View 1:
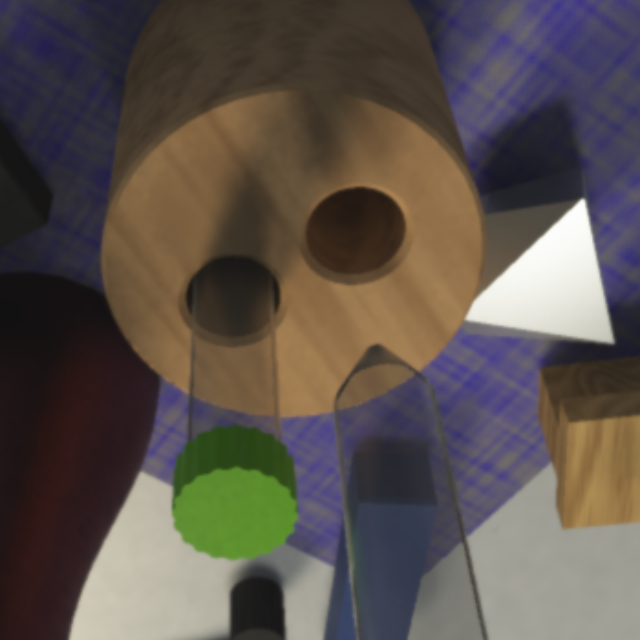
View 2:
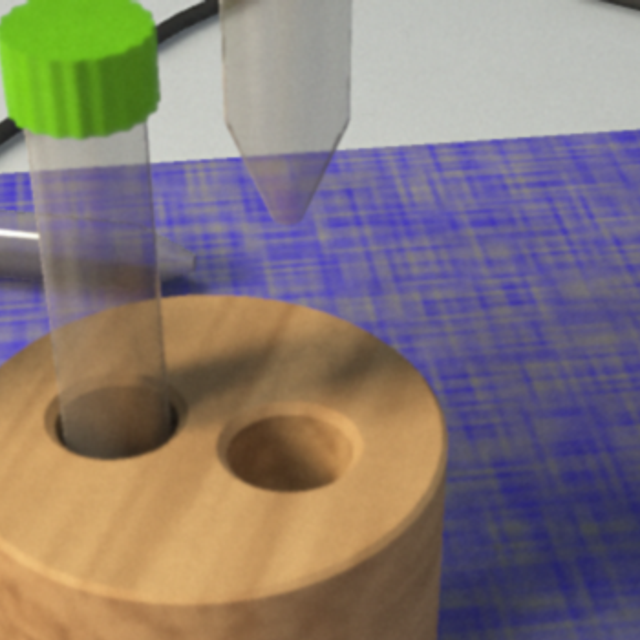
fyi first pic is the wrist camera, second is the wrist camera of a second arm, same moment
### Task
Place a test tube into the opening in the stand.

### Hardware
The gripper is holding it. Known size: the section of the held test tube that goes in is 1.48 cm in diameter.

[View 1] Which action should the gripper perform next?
It's lined up and straight, so slide it straight in.

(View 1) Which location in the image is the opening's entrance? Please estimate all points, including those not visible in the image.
(356, 235)

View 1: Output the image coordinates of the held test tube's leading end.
(376, 354)

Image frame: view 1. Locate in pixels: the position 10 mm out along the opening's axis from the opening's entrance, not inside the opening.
(360, 266)

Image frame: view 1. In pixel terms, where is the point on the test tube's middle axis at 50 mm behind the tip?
(413, 589)

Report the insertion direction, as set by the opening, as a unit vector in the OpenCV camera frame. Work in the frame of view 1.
[0.04, -0.65, 0.76]

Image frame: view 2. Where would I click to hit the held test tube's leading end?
(287, 216)

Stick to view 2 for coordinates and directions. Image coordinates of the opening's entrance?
(289, 445)

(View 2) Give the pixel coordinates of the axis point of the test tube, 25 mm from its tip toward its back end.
(286, 20)

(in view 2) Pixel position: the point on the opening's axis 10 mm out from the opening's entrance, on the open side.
(288, 386)

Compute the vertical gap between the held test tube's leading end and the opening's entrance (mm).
36 mm

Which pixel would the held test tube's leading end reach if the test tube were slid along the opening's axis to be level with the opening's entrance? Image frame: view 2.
(291, 445)

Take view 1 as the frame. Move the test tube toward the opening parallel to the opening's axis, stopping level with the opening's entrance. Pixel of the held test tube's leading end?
(357, 234)
